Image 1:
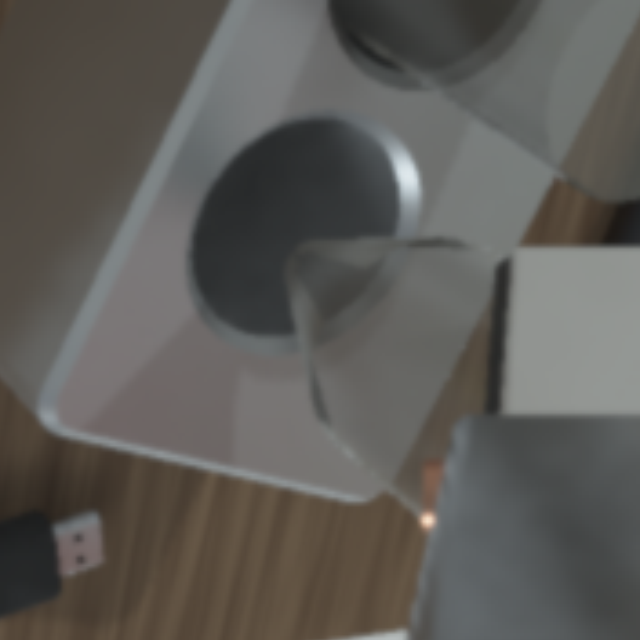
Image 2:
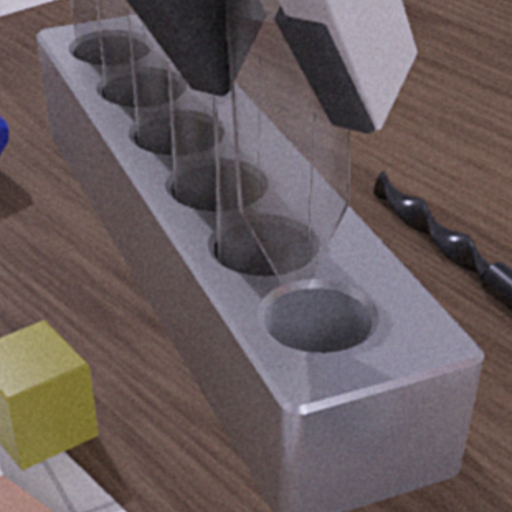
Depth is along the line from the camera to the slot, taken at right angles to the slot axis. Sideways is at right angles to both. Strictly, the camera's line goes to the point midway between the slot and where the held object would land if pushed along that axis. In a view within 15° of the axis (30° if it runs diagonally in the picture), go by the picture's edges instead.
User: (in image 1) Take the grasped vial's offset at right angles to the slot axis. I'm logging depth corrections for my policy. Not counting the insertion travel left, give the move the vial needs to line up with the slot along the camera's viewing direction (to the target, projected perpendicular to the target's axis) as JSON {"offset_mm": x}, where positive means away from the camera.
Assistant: {"offset_mm": 6.2}
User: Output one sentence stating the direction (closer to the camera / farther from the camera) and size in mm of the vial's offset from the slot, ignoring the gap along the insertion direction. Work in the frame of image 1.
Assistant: The vial is 6.2 mm closer to the camera.
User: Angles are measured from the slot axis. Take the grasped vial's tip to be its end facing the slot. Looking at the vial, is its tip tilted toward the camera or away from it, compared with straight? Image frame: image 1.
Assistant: away
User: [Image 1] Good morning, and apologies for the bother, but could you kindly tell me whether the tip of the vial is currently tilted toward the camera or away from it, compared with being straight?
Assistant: Away
